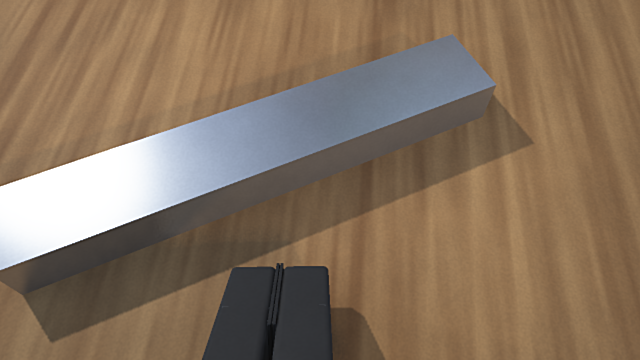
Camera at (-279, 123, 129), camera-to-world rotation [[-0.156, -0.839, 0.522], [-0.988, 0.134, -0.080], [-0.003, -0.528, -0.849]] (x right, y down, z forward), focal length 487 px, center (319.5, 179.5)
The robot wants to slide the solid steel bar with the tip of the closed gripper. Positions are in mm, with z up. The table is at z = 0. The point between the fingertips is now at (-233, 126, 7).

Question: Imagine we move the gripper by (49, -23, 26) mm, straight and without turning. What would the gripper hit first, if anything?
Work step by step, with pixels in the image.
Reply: Path of the gripper's tip: (280, 280) to (335, 66)
Height above the table: 7 mm to 32 mm
Nothing is in the way.
Answer: Nothing
